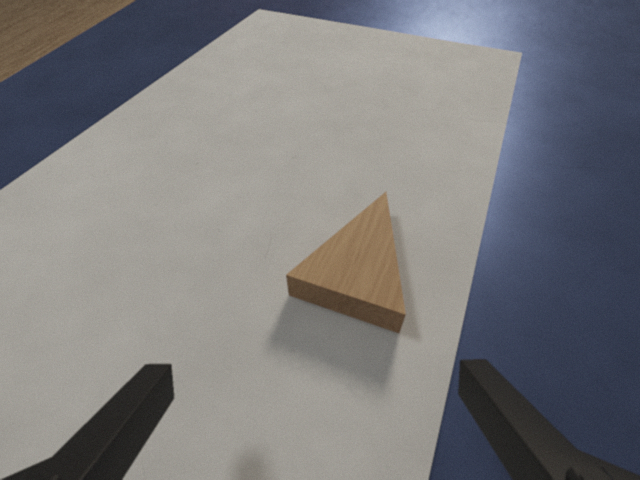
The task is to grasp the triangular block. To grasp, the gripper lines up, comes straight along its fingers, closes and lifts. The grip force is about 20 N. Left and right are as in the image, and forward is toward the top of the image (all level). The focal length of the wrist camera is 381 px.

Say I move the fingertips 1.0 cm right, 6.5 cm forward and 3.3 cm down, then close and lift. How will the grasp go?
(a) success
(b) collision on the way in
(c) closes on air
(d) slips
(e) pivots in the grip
a
